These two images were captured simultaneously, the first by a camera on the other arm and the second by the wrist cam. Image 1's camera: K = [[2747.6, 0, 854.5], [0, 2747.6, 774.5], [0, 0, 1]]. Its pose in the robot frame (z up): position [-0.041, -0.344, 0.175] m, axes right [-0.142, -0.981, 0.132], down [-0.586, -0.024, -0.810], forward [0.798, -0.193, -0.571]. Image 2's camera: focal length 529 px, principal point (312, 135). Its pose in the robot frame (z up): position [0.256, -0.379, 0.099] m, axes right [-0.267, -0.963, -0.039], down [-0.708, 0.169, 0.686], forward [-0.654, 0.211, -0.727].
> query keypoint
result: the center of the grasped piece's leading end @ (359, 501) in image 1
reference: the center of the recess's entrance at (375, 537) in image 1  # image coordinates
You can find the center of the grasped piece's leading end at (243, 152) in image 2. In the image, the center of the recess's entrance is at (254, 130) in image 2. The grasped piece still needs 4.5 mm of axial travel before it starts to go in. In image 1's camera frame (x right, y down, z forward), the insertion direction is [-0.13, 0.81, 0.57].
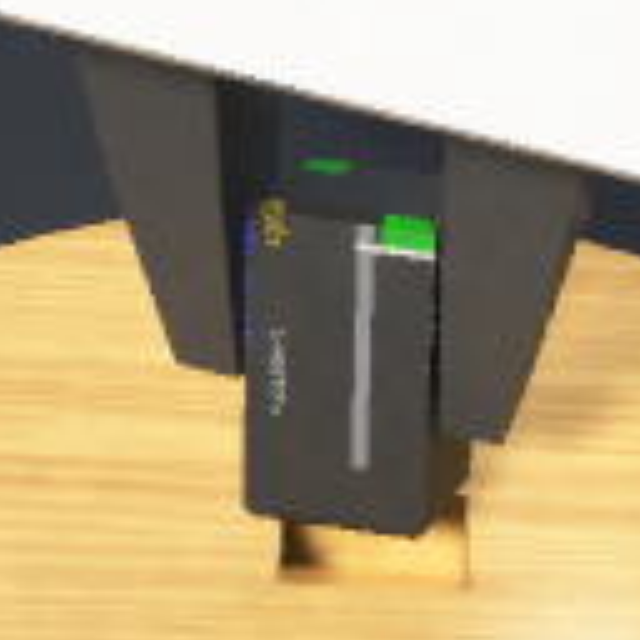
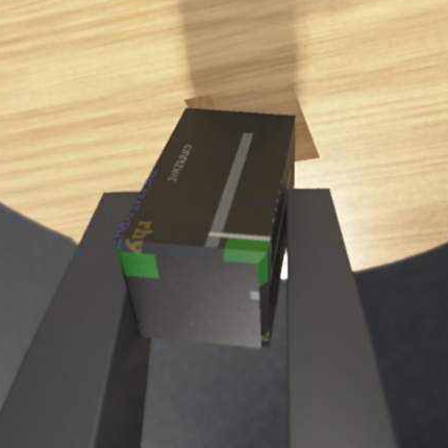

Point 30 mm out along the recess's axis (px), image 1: (385, 262)
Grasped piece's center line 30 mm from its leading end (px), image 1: (368, 201)
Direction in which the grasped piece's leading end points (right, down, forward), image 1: [-0.11, 0.90, 0.43]
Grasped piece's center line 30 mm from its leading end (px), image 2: (197, 294)
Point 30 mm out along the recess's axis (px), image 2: (228, 281)
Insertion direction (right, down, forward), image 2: [0.04, -0.69, 0.73]
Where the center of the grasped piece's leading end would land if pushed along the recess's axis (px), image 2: (247, 134)
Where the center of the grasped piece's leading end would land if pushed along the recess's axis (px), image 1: (358, 540)
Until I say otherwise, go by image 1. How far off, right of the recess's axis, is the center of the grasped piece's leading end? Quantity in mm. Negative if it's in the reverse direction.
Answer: -1.7
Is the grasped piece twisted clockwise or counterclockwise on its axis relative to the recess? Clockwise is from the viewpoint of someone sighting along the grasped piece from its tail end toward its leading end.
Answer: Clockwise
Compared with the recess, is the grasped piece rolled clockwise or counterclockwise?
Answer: Clockwise
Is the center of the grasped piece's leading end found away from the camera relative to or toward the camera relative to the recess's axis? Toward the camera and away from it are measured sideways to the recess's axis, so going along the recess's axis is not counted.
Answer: Toward
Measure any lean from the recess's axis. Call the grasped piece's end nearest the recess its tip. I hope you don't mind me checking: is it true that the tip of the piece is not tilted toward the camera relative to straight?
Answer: No
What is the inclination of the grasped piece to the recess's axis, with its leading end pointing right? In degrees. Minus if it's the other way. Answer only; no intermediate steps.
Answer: 0
